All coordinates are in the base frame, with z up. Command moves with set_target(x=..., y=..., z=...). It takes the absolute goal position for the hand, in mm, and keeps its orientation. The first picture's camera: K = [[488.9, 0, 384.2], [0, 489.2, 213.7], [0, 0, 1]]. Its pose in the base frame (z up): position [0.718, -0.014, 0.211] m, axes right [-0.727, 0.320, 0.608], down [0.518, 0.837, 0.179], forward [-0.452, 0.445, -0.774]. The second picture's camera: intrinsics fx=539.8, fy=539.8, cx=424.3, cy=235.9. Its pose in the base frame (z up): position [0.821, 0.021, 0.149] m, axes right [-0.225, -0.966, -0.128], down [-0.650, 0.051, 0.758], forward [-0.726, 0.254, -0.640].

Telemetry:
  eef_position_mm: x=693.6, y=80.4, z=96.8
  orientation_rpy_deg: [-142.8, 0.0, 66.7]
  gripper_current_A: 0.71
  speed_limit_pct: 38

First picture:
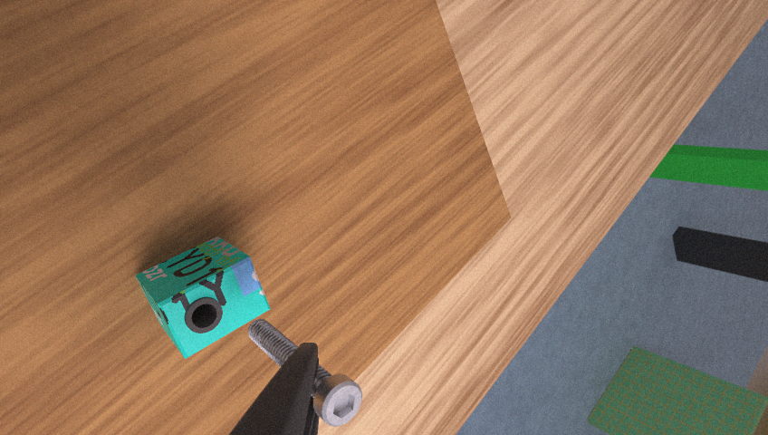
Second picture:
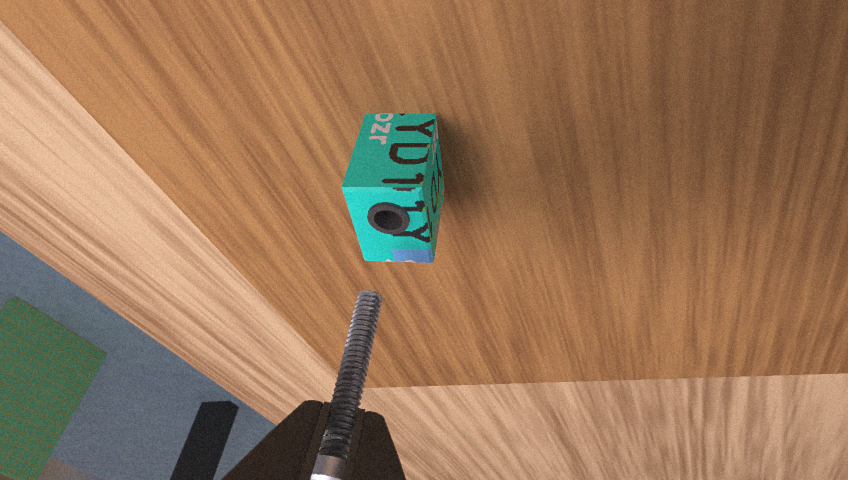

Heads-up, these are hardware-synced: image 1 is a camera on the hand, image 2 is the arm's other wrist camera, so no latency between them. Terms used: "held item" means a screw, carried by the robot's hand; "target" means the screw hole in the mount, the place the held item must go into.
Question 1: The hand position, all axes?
x=693.6, y=80.4, z=96.8

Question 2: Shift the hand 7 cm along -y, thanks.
set_target(x=693.6, y=10.4, z=96.8)
